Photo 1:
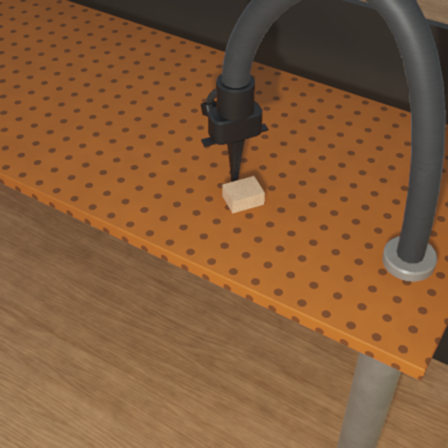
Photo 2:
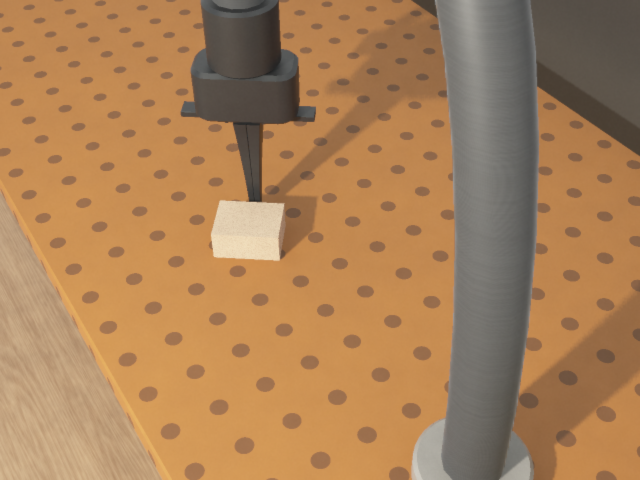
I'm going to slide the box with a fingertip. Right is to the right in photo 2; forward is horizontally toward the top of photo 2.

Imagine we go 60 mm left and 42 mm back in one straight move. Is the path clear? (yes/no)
no
